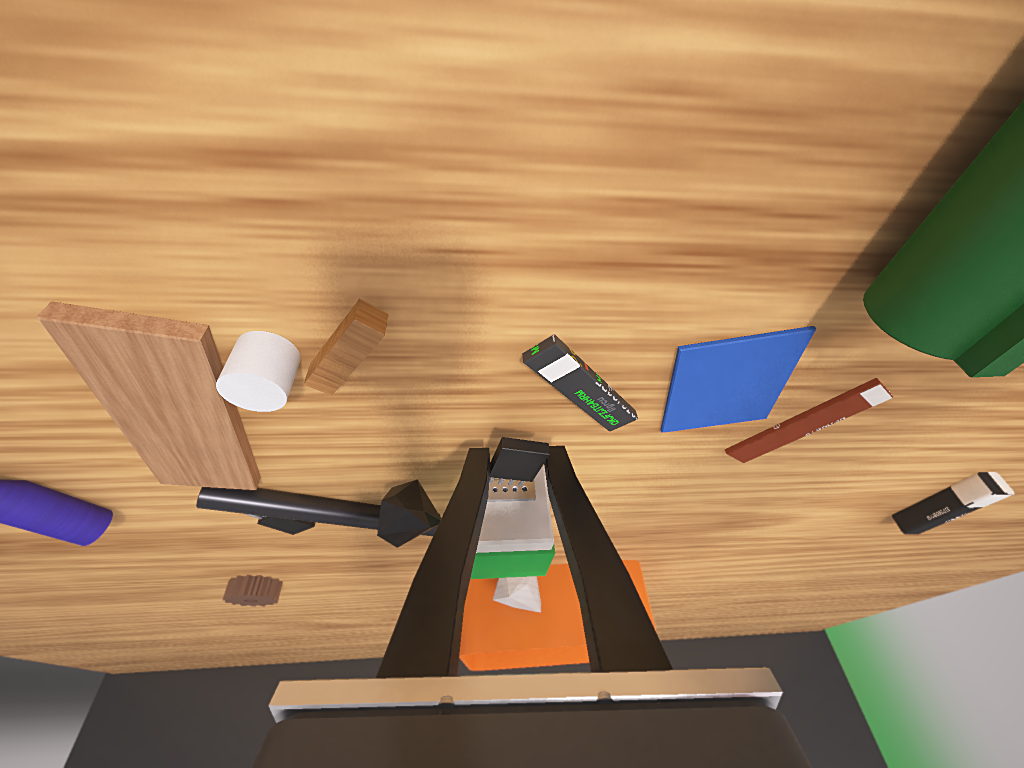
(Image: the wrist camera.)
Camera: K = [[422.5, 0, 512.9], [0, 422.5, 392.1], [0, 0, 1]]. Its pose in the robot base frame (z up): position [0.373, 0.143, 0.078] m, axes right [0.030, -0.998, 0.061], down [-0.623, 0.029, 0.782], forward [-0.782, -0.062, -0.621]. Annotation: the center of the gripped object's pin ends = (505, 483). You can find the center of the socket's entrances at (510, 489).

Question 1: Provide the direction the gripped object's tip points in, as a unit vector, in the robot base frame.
[-0.97, 0.24, 0.01]
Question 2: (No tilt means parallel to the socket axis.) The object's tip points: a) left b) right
a
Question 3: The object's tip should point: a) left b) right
b
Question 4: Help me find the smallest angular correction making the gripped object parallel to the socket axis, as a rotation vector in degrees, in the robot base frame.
[0, 0, 12]
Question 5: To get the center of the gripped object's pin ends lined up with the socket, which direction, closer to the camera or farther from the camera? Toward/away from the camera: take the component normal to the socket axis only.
farther
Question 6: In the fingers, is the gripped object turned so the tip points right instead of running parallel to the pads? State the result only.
no
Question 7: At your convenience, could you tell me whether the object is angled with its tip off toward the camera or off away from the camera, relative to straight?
Toward
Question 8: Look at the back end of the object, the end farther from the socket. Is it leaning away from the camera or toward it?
Away
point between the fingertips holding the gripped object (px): (517, 456)
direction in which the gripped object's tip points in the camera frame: [-0.27, 0.62, 0.74]
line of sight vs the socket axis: 26 degrees
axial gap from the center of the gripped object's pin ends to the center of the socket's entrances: 7.9 mm
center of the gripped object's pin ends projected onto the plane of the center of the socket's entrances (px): (504, 490)
